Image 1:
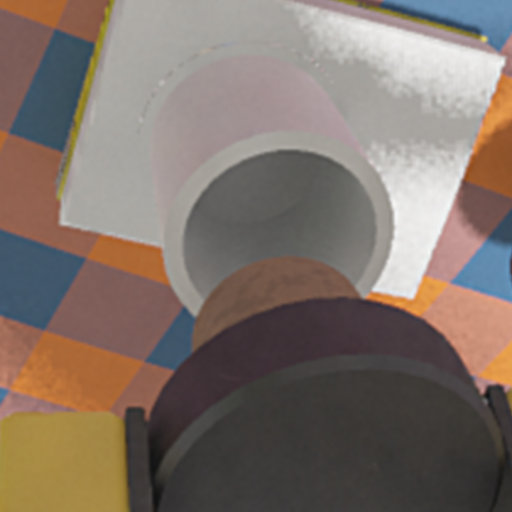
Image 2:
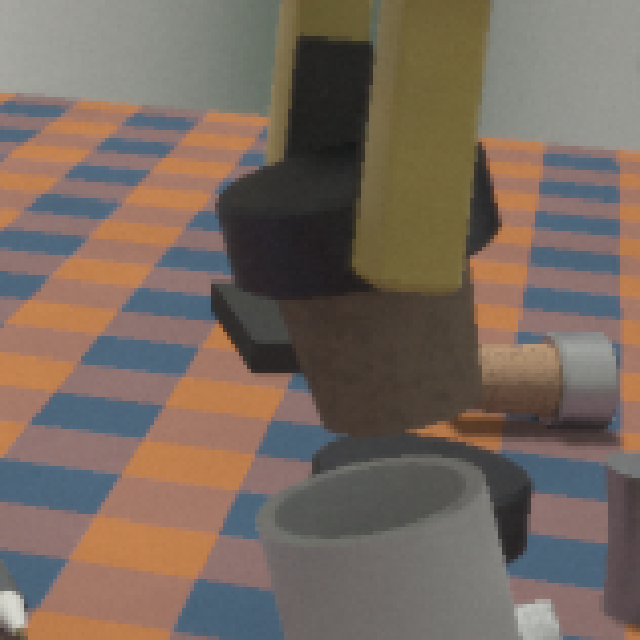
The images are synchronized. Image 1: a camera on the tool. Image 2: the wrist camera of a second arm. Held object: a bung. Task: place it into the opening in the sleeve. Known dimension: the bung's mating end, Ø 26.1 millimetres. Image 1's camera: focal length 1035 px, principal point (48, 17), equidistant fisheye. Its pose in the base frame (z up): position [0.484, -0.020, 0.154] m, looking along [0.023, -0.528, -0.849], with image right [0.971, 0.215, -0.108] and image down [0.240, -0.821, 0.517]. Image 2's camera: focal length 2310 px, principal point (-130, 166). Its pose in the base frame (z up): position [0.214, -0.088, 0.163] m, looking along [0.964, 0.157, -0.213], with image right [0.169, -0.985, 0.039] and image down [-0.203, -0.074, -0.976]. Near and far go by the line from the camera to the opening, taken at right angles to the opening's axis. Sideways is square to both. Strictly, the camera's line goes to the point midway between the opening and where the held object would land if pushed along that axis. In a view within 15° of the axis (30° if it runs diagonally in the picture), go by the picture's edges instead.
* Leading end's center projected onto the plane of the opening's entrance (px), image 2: (421, 488)
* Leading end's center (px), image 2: (402, 407)
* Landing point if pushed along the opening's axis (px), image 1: (265, 287)
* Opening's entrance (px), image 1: (280, 241)
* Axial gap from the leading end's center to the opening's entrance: 12.0 mm
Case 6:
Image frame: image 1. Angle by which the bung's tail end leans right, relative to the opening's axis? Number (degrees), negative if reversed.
0
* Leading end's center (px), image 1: (279, 333)
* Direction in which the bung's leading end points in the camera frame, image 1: [0.04, -0.25, 0.97]
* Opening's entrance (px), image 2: (369, 499)
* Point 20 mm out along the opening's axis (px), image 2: (336, 363)
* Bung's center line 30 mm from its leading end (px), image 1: (324, 484)
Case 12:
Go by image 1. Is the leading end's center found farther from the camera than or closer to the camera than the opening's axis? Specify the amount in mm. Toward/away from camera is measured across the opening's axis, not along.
Farther, 6.0 mm
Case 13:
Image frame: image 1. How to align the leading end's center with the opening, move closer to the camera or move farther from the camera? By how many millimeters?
Closer, 6.0 mm
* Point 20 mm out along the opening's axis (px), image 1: (308, 317)
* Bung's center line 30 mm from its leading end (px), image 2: (353, 198)
